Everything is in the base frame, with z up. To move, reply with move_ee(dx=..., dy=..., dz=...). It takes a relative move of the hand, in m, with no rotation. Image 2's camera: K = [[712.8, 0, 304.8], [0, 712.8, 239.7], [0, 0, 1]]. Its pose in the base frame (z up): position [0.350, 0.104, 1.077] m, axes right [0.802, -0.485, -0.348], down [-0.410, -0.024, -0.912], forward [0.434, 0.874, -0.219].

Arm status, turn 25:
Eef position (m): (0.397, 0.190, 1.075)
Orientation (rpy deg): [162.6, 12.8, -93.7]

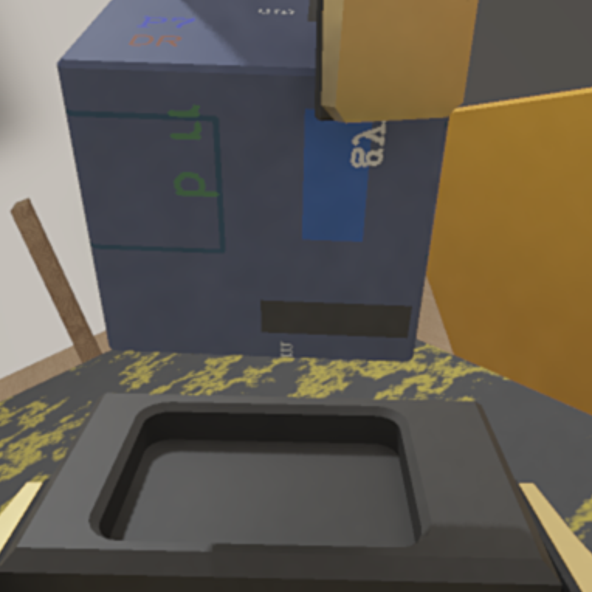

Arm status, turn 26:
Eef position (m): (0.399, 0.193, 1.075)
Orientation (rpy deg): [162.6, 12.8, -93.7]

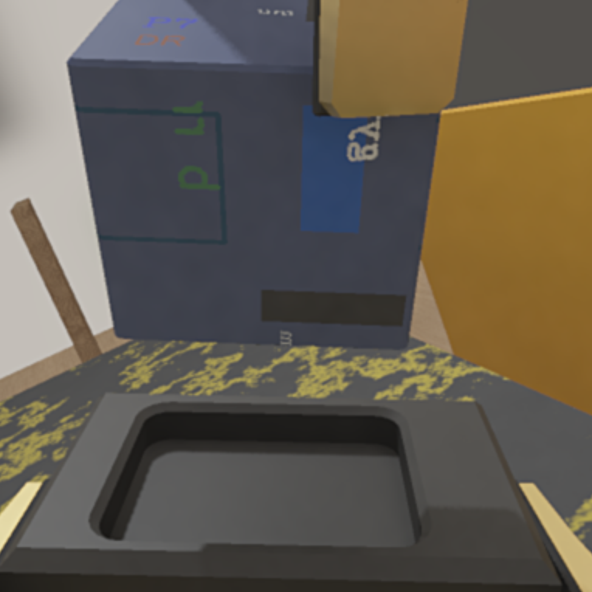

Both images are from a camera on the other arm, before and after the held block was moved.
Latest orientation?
[162.6, 12.8, -93.7]

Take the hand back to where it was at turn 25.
move_ee(dx=-0.002, dy=-0.003, dz=0.000)

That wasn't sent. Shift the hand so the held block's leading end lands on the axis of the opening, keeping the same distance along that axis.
move_ee(dx=-0.002, dy=-0.002, dz=0.000)
